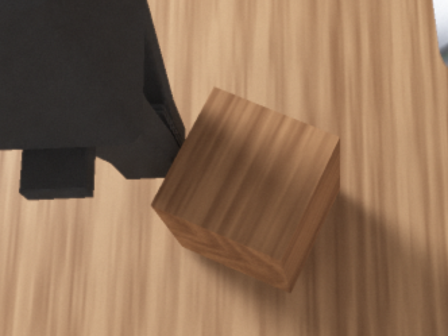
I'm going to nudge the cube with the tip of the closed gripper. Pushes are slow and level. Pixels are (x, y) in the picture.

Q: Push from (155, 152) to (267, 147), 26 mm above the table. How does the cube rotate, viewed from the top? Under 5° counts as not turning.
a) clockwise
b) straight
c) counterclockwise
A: a

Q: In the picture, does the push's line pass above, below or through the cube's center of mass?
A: Above it
